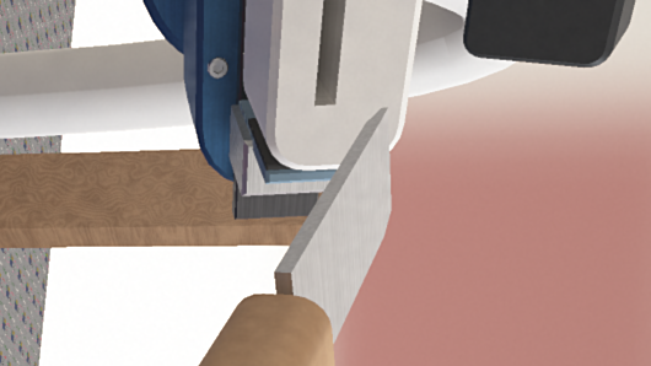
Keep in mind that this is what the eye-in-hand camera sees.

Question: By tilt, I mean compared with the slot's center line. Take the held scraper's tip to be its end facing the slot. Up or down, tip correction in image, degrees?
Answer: Down 4°

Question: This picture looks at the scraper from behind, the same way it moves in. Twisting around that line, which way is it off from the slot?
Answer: Counterclockwise.

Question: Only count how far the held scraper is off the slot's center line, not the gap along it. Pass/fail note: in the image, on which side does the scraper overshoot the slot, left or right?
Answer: Right

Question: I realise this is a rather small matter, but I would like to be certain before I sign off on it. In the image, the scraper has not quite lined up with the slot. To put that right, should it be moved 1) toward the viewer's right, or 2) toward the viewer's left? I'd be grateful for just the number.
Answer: 2

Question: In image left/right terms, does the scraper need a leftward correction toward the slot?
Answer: Yes

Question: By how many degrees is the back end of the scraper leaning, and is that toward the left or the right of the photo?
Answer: 26°, toward the left.

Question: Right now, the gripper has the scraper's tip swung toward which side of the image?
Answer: Right

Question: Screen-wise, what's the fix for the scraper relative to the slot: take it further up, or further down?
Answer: Take it further up on the screen.

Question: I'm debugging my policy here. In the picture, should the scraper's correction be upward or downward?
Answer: Upward

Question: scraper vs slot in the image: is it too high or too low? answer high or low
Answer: low
